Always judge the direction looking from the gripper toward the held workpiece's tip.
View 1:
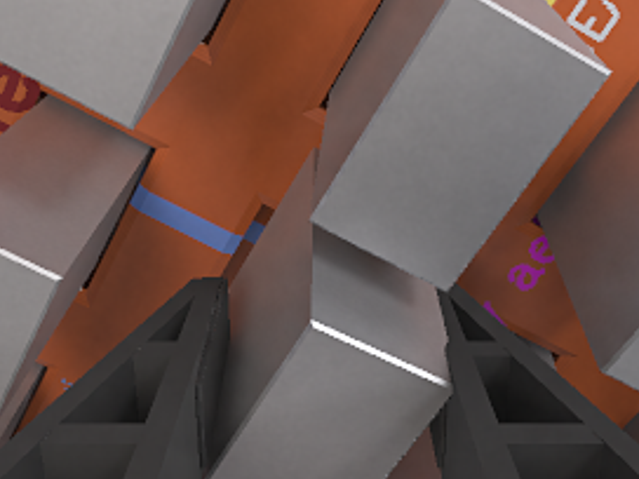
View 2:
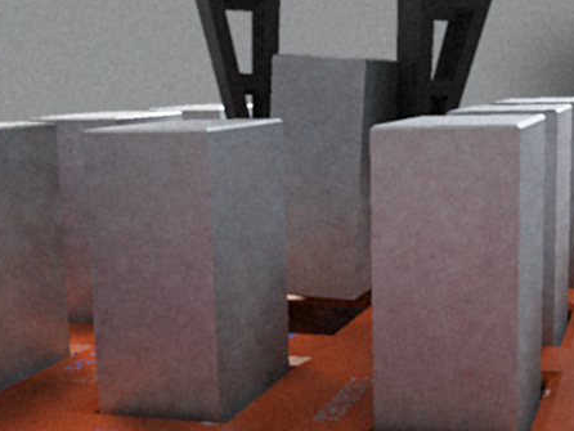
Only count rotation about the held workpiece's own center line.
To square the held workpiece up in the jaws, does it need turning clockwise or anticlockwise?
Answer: anticlockwise
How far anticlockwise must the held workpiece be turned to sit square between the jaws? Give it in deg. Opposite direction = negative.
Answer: 29
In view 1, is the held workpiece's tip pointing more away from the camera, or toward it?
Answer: away
